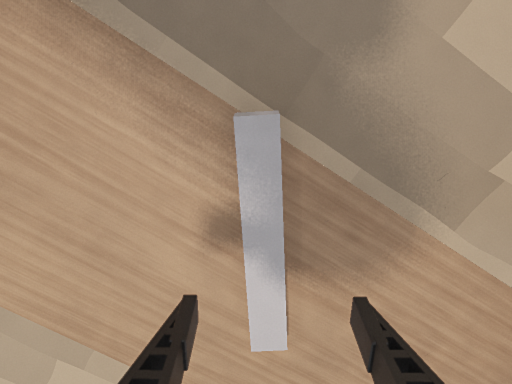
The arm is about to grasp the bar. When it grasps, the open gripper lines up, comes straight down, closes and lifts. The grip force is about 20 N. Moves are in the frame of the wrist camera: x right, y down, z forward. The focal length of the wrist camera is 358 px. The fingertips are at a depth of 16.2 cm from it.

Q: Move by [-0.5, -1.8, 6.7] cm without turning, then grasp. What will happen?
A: It's held firmly, and lifts cleanly.

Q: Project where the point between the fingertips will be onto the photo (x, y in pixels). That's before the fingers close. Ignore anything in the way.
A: [260, 246]
